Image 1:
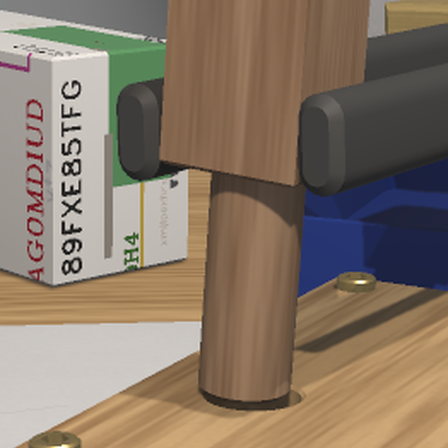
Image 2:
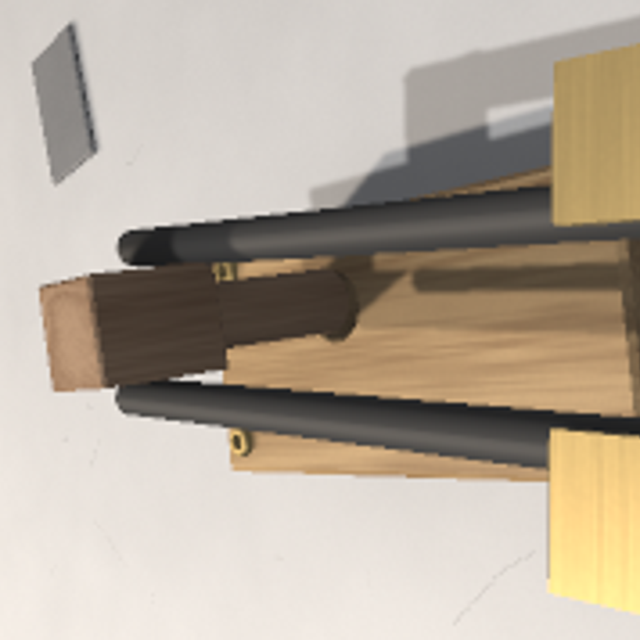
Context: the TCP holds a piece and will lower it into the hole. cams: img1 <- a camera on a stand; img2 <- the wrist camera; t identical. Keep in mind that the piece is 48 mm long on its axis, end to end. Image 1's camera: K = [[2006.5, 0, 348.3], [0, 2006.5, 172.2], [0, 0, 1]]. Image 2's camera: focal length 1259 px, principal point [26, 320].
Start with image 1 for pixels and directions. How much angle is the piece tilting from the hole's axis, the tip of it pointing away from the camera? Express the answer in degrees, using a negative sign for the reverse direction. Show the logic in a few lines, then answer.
If it were straight, the piece would be seen about 72° from end-on
It's seen about 69° from end-on
Its tail end leans 72 - 69 = 3° toward the camera, so its tip points away from the camera
Answer: 3
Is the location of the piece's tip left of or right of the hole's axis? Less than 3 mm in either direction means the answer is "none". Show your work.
Tip at [244, 389], hole at [254, 394]
Gap along the axis ≈ 0.5 mm
Pushed straight in, it lands at [244, 393]
Its miss has a component of 10.0 px left
Scale that way ≈ 8.94 px/mm
Offset = 10.0 / 8.94 = 1.1 mm
Answer: none
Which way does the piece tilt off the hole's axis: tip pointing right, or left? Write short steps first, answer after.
Tip at [244, 389]
30 mm back along its center line: [262, 129]
If it were straight, that would be at [248, 126]
The difference has a component of 13.9 px right
At about 9.22 px/mm, that's 13.9 / 9.22 = 1.5 mm
Its tail end leans asin(1.5 / 30) = 3° that way, so its tip points left
Answer: Left
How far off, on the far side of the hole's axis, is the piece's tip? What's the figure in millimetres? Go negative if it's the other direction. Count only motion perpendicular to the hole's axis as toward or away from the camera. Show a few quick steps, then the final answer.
Image 1: tip at [244, 389], hole at [254, 394]
Image 2: tip at [330, 300], hole at [334, 307]
Let g be the gap along the axis, d the offset away from image 1's camera, and s the offset to the right in image 1
s ≈ -1.1 mm
In image 1 it looks 0.5 mm out along the axis: 0.95 g + 0.31 d = 0.5
In image 2 it looks 0.6 mm out along the axis: 0.76 g - 0.56 d - 0.33 s = 0.6
Solving: g = 0.5 mm, d = 0.2 mm
Answer: 0.2
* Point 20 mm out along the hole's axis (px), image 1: [257, 220]
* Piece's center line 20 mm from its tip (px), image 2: [227, 314]
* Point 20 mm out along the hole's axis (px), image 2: [232, 312]
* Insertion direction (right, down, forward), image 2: [0.89, -0.04, 0.45]
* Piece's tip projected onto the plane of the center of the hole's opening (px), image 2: [332, 300]
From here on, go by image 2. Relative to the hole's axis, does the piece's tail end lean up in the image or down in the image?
Down
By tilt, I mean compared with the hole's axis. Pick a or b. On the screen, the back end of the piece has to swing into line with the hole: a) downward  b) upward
b
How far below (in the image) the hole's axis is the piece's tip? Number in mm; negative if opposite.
-1.1
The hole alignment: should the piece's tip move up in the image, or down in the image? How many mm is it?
Down, 1.1 mm
